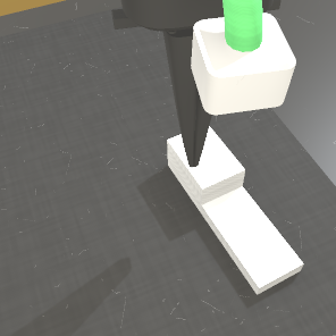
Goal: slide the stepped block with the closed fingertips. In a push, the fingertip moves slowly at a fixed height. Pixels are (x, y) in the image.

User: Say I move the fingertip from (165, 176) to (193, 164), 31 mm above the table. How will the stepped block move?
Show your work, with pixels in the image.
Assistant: In the image, it goes mostly right.
The center of mass is at (218, 188). Projected to the push's height, it's at (219, 176).
The push's line passes above the center of mass.
Pushing right, above the center of mass, turns it clockwise.
Answer: It slides, and turns clockwise by about 10° (seen from above).
